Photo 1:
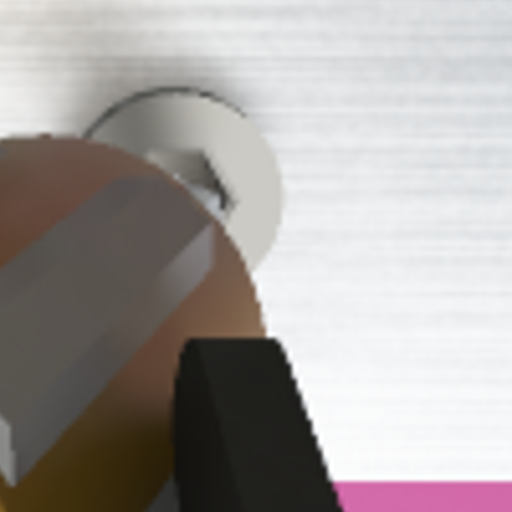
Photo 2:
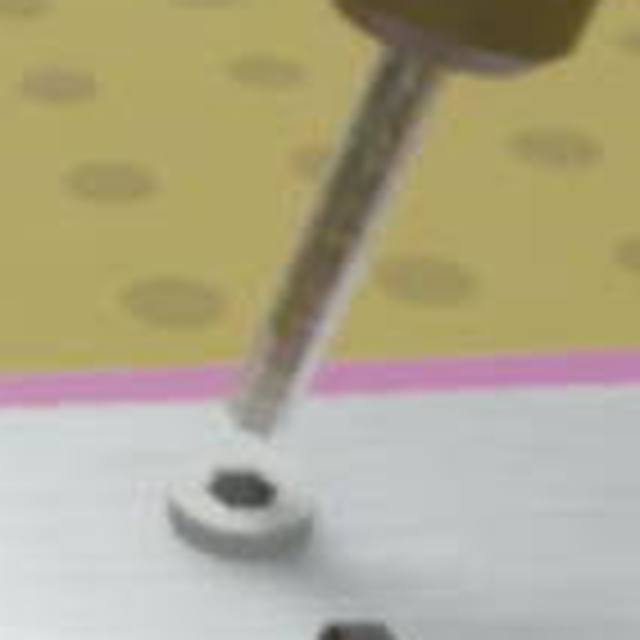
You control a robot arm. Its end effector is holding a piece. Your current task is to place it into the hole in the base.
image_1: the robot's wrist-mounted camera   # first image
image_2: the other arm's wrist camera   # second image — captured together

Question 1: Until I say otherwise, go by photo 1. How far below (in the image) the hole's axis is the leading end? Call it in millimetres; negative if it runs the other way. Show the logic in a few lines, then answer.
Leading end at [181, 223], hole at [176, 199]
Gap along the axis ≈ 7.0 mm
Pushed straight in, it lands at [170, 207]
Its miss has a component of 7.3 px down in the image
Scale that way ≈ 15.09 px/mm
Offset = 7.3 / 15.09 = 0.5 mm
Answer: 0.5
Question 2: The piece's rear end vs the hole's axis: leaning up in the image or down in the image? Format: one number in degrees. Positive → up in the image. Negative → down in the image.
-1
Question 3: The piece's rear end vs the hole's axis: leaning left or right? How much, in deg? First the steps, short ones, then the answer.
Leading end at [181, 223]
30 mm back along its center line: [91, 310]
If it were straight, that would be at [240, 307]
The difference has a component of 146.7 px left
At about 18.44 px/mm, that's 146.7 / 18.44 = 8.0 mm
Its rear end leans asin(8.0 / 30) = 15° that way, so its leading end points right
Answer: Left, 15°
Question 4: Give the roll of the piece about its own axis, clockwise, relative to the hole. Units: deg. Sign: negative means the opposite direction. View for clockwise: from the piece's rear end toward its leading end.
19
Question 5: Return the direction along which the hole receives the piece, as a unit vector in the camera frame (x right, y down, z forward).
[0.00, -0.13, 0.99]
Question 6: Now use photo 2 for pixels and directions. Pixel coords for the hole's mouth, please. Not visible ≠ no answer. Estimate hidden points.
[243, 486]
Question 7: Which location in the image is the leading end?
[254, 422]
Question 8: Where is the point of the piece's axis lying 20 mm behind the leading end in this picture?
[338, 232]
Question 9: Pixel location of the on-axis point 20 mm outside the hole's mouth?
[266, 303]
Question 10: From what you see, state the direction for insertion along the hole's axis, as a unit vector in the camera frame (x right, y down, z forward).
[0.00, 0.80, 0.61]
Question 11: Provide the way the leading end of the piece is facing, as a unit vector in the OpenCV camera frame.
[-0.27, 0.79, 0.56]
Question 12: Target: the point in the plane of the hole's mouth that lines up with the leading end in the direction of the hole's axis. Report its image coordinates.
[246, 483]
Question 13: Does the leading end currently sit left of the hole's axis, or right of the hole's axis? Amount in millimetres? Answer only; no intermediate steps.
Right, 0.2 mm
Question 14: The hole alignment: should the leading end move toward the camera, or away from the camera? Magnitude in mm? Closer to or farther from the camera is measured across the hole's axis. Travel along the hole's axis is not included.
Toward, 0.6 mm
